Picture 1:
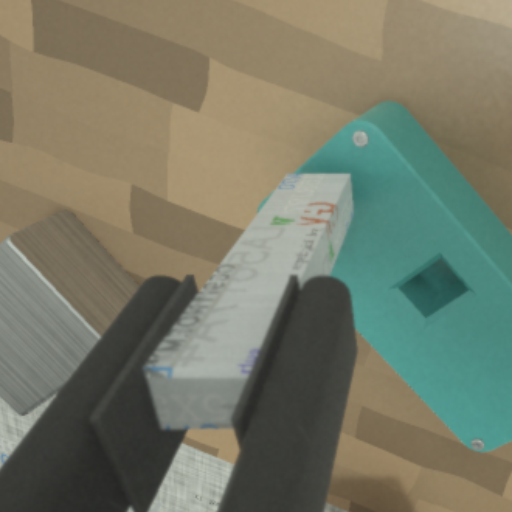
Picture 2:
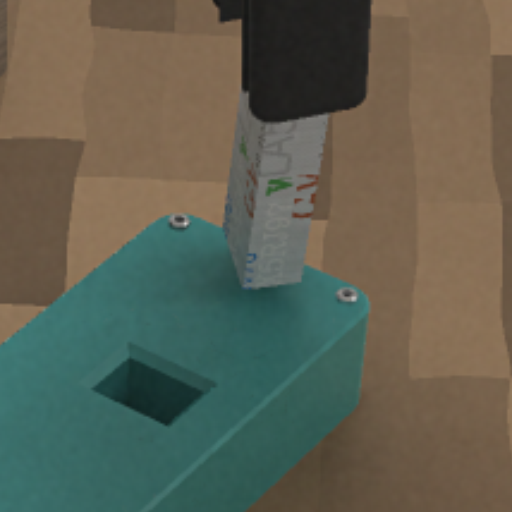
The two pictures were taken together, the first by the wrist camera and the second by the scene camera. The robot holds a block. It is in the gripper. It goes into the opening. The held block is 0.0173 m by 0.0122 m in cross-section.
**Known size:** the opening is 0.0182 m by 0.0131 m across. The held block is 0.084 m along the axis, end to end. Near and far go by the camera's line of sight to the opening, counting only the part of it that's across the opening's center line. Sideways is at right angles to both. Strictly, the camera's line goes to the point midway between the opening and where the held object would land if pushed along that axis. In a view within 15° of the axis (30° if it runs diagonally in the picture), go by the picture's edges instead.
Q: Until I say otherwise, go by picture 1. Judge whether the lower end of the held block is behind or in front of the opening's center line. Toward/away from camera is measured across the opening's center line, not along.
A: In front

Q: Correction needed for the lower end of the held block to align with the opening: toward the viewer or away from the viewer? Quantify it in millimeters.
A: Away, 7 mm

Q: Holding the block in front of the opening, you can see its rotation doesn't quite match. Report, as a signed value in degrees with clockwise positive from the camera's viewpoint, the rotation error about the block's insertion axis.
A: +41 degrees

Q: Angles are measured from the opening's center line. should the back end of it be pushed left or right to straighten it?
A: left

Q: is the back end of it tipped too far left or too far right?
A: right

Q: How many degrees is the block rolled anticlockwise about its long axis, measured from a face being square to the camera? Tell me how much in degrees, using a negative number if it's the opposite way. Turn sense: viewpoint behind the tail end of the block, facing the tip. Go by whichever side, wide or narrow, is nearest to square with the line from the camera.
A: 31
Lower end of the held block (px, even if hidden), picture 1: [321, 192]
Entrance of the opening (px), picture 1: [431, 292]
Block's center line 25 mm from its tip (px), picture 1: [300, 232]
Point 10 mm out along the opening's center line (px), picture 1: [422, 309]
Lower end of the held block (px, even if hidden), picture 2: [260, 257]
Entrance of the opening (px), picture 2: [147, 383]
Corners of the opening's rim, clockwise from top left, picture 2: [90, 382], [129, 349], [204, 384], [166, 418]
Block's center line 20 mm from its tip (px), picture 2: [270, 191]
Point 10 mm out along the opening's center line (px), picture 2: [149, 343]
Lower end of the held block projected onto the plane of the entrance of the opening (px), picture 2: [259, 274]
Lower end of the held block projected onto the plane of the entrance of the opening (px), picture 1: [328, 187]

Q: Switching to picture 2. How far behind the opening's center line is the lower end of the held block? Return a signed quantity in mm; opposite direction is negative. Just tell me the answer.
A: 38
